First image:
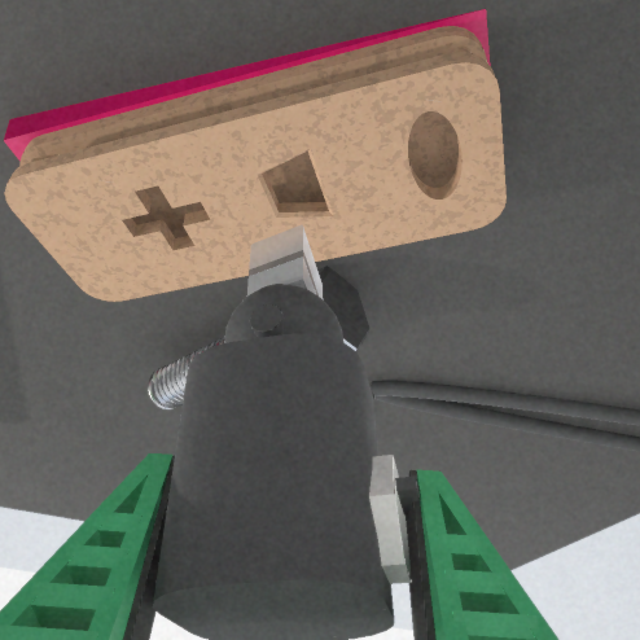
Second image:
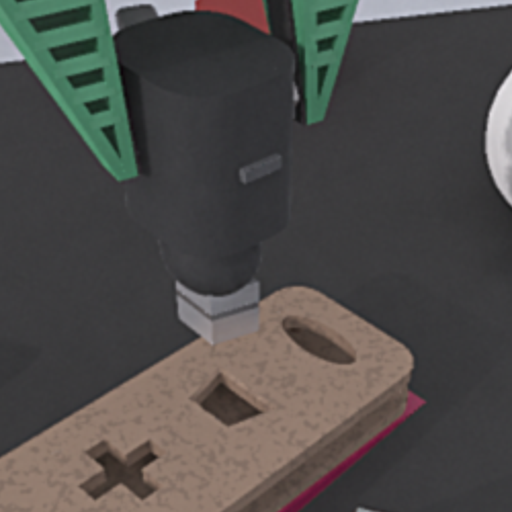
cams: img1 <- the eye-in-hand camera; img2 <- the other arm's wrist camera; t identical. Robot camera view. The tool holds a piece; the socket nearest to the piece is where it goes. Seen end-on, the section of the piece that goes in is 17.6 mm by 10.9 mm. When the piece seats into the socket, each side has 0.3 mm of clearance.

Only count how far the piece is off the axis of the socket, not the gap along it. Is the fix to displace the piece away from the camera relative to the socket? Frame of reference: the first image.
Yes

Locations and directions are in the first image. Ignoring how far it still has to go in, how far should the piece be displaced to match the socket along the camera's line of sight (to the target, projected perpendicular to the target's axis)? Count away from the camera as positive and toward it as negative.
+2.1 mm

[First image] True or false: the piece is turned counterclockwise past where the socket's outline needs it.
False
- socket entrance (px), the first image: [294, 190]
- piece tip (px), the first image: [286, 258]
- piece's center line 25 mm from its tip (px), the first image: [284, 366]
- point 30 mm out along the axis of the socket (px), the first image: [293, 292]
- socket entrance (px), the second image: [228, 399]
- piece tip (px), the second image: [214, 322]
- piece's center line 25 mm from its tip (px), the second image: [210, 228]
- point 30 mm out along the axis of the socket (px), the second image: [224, 301]
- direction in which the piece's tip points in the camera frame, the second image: [-0.07, 0.67, 0.74]
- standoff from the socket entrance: 23.0 mm
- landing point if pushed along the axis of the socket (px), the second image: [218, 396]
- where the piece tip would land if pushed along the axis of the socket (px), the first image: [287, 183]

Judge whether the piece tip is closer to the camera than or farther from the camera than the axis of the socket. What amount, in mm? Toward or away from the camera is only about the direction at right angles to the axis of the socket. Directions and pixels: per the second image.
1.3 mm farther

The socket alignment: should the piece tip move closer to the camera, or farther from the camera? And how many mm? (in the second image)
1.3 mm closer
